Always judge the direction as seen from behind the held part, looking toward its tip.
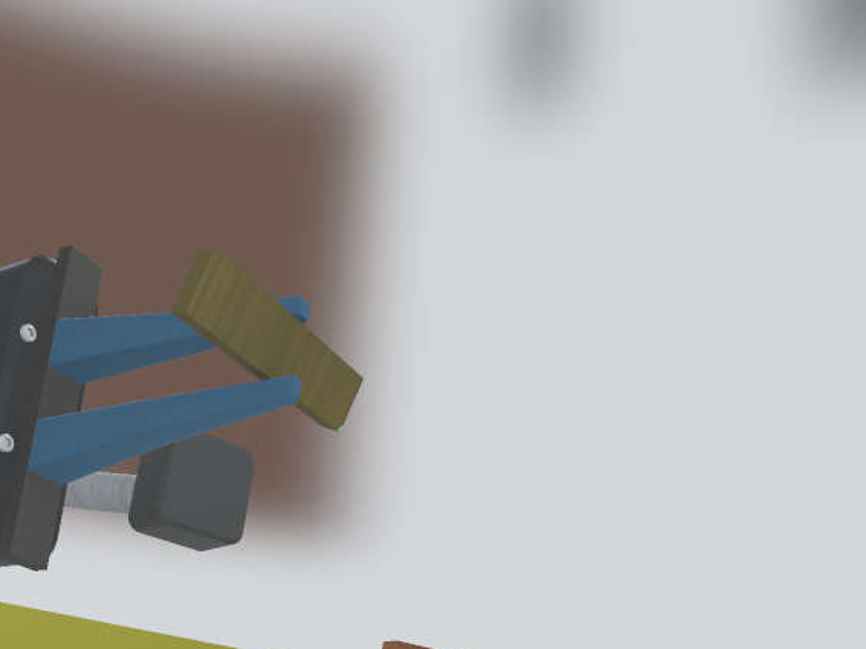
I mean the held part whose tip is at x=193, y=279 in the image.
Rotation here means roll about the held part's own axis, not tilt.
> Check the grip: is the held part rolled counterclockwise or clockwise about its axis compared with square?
counterclockwise
